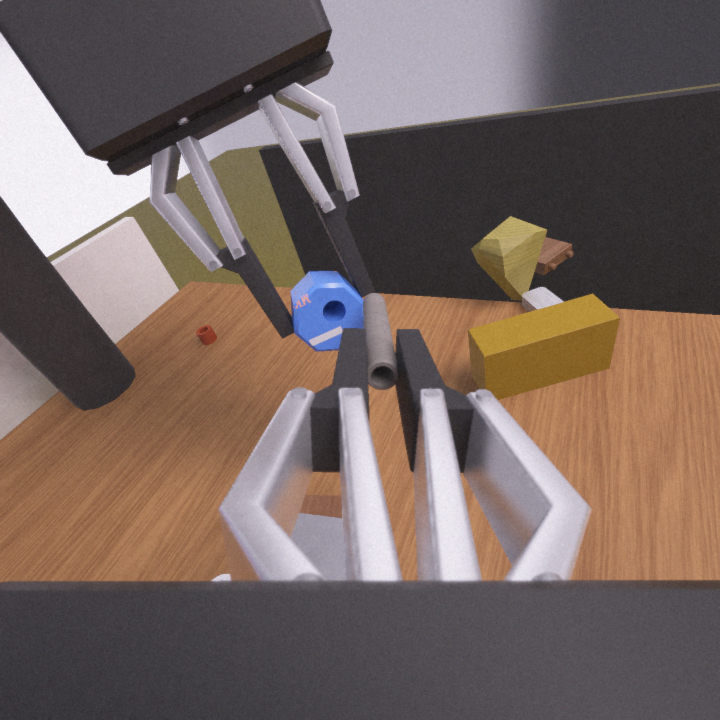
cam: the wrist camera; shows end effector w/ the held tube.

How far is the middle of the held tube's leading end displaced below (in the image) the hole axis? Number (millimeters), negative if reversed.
-5.6

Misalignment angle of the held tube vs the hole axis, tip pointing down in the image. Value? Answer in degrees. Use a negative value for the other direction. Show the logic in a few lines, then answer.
Tip at (374, 303)
50 mm back along its center line: (378, 338)
If it were straight, that would be at (399, 335)
The difference has a component of 1.7 px down in the image
At about 1.99 px/mm, that's 1.7 / 1.99 = 0.9 mm
Its back end leans asin(0.9 / 50) = 1° that way, so its tip points up in the image
=> -1

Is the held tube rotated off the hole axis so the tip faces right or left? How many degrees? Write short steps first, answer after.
Tip at (374, 303)
50 mm back along its center line: (378, 338)
If it were straight, that would be at (399, 335)
The difference has a component of 20.9 px left
At about 2.08 px/mm, that's 20.9 / 2.08 = 10.0 mm
Its back end leans asin(10.0 / 50) = 12° that way, so its tip points right
=> 12° right
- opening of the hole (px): (334, 311)
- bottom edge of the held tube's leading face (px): (373, 314)
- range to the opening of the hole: 24.4 cm
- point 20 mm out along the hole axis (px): (339, 323)
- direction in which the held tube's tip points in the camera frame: [-0.02, -0.43, 0.90]
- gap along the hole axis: 7.9 mm
